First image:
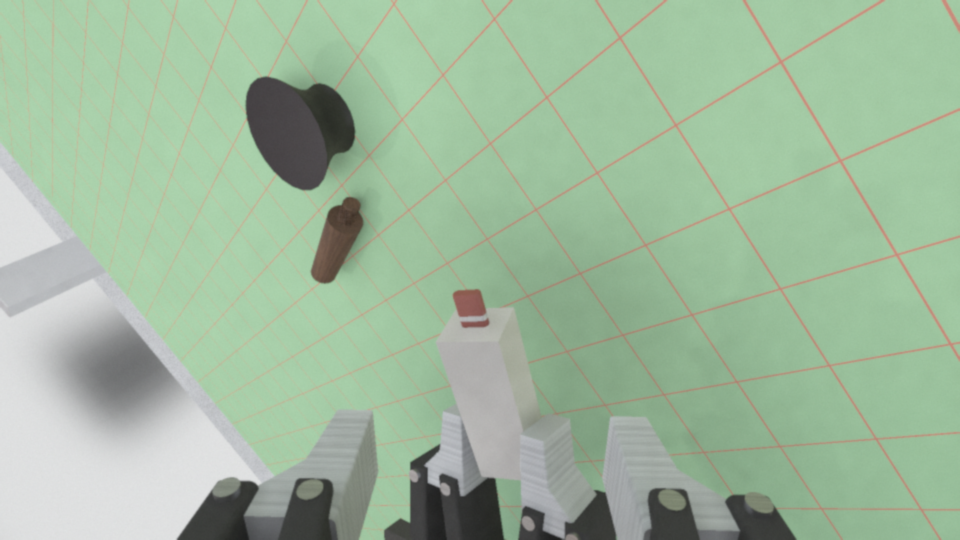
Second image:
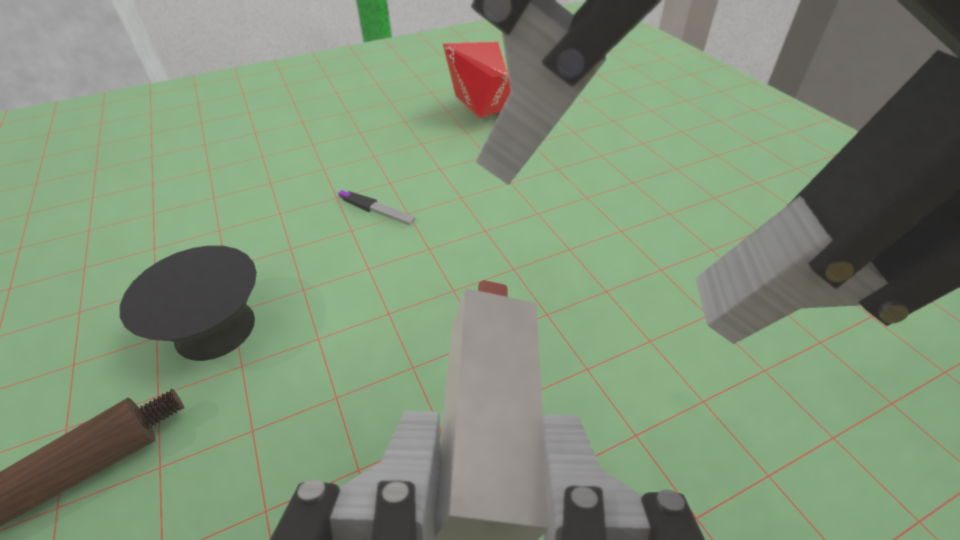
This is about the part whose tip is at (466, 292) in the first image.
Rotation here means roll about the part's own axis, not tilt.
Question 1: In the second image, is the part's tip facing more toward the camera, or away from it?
away
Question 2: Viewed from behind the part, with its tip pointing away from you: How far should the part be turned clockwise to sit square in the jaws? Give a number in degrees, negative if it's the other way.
-15
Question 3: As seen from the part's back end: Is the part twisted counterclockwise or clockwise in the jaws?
clockwise
